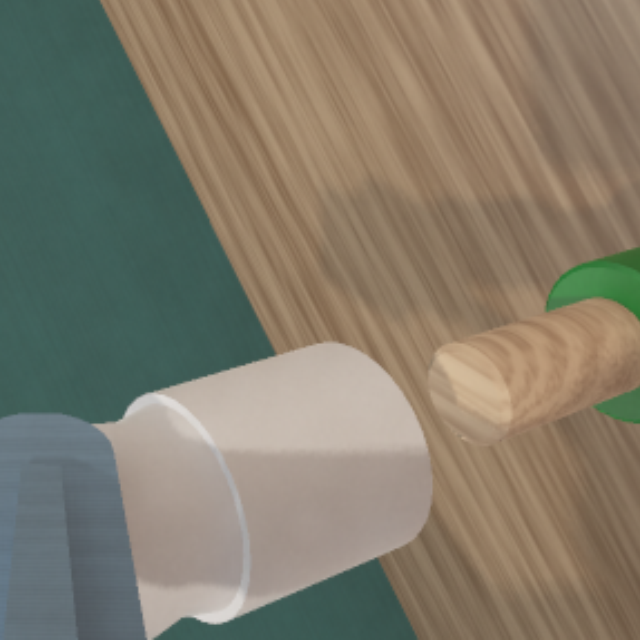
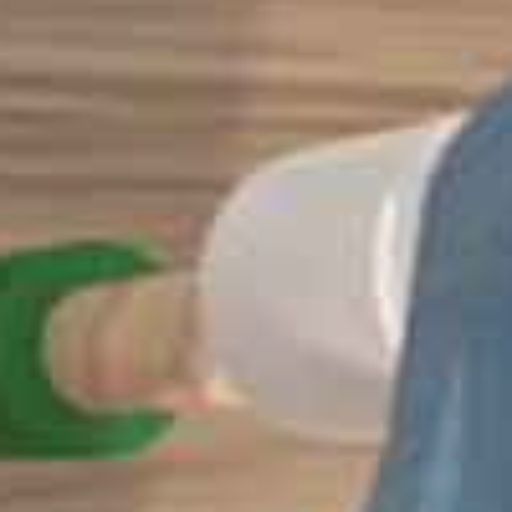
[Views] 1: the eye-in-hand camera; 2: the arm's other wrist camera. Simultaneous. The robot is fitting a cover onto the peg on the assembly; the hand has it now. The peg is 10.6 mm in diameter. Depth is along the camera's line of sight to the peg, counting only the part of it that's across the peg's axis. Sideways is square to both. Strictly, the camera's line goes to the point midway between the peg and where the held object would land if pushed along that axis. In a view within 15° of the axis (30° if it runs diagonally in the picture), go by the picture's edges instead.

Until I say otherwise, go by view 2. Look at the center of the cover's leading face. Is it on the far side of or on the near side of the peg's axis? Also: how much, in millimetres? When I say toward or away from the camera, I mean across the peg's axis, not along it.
1 mm to the near side
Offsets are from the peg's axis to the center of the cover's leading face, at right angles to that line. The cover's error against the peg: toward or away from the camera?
Toward
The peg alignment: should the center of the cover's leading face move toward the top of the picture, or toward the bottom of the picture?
Down
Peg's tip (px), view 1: (462, 395)
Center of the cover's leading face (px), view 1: (354, 442)
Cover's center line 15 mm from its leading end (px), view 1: (234, 485)
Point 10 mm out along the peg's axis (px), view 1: (392, 420)
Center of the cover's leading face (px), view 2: (328, 294)
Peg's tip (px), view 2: (245, 333)
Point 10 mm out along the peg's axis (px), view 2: (315, 326)
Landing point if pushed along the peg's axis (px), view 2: (230, 306)
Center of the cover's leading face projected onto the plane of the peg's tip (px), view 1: (452, 407)
